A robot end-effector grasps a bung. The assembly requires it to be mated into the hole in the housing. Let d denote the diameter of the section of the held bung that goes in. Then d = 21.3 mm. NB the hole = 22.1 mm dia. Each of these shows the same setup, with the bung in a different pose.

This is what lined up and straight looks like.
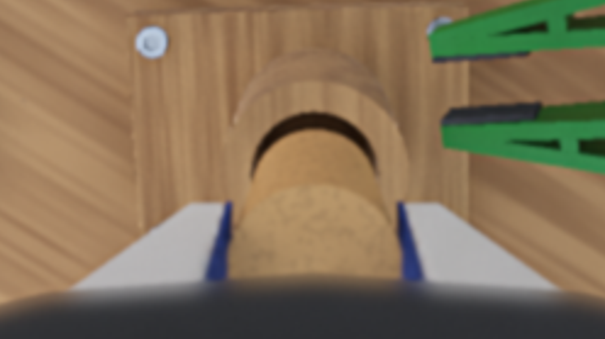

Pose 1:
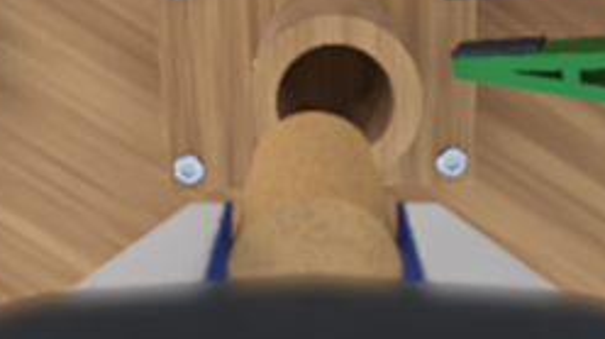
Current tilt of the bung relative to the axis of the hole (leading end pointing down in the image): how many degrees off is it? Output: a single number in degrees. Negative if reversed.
-4
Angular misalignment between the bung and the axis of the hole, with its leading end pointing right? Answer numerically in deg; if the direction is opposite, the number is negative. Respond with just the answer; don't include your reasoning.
0
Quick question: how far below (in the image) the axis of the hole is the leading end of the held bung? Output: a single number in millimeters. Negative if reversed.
5.1
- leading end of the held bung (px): (313, 171)
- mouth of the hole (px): (335, 102)
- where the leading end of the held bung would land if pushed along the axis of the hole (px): (313, 128)

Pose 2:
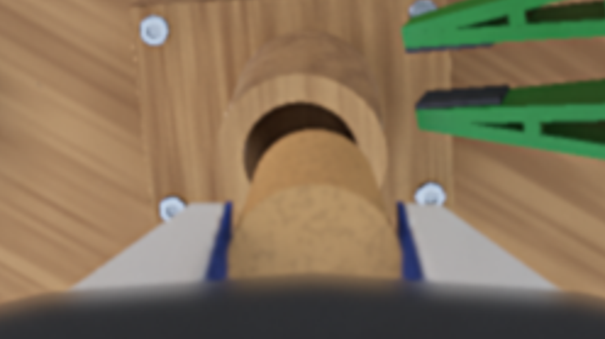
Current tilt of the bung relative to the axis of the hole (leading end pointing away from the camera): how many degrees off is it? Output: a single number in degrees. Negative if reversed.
4
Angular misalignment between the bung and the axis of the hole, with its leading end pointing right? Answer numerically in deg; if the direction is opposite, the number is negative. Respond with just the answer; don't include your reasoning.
-1
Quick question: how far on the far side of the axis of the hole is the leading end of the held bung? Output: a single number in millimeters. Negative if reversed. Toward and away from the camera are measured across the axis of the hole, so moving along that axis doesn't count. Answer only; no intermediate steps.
-4.0
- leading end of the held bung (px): (314, 190)
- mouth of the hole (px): (300, 158)
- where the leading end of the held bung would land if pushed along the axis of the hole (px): (318, 139)

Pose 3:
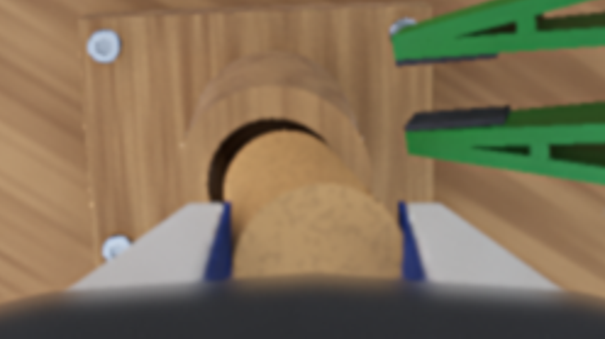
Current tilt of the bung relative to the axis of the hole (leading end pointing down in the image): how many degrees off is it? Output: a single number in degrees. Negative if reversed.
0
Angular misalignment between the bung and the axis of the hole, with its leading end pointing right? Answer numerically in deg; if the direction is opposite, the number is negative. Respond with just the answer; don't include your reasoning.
-6
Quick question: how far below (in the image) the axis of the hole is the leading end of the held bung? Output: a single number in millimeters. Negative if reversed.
0.7
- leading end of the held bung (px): (285, 191)
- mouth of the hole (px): (273, 183)
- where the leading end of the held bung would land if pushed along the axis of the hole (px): (285, 187)

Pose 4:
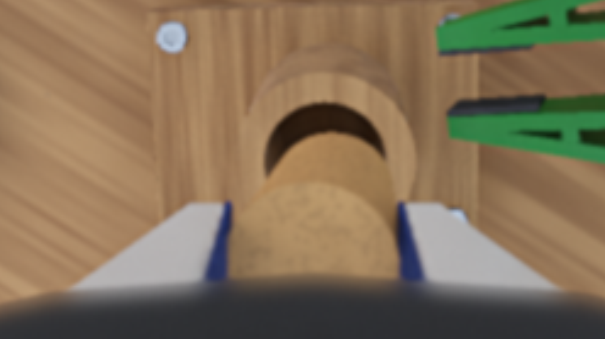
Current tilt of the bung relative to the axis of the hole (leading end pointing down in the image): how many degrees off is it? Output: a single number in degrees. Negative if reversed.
1
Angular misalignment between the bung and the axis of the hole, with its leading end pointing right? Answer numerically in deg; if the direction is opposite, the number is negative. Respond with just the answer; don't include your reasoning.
3
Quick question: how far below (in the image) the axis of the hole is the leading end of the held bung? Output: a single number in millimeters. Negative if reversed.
0.9
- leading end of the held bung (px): (333, 193)
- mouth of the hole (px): (325, 162)
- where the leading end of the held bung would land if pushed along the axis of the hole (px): (334, 167)

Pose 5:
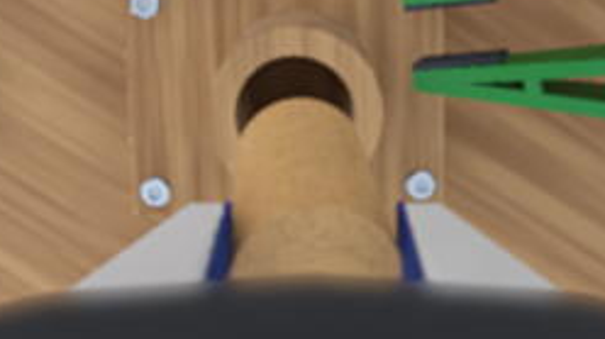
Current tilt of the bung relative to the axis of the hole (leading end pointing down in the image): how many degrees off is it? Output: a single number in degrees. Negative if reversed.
-13
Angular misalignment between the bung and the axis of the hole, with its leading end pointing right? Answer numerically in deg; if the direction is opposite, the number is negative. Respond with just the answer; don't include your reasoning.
-4
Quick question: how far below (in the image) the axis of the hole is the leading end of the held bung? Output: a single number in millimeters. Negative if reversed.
2.1
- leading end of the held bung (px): (300, 156)
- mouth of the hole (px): (294, 114)
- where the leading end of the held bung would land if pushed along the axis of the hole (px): (301, 126)

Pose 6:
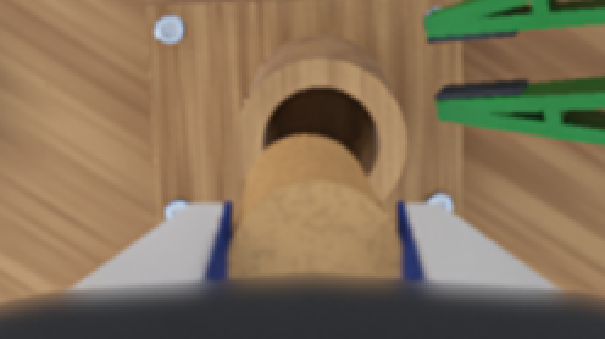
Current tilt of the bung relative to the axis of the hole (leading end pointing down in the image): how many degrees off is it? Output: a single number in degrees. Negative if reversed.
1
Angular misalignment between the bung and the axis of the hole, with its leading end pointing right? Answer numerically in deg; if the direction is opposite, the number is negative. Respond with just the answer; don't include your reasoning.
-2
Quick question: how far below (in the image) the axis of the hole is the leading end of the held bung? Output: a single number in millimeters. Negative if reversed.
2.3
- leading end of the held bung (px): (306, 195)
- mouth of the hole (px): (320, 144)
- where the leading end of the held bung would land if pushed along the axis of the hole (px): (307, 156)

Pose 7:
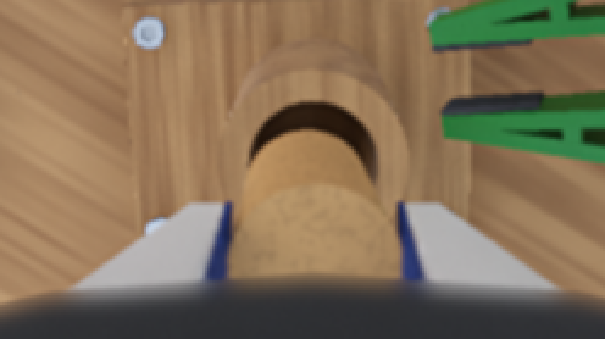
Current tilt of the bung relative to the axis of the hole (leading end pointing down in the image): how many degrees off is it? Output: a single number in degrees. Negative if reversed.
0
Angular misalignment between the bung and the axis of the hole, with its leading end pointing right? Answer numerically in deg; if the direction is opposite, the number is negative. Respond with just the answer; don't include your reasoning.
-2
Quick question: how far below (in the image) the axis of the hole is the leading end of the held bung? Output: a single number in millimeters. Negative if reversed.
2.4
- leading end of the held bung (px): (306, 190)
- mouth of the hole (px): (313, 164)
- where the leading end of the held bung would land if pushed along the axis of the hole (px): (307, 178)
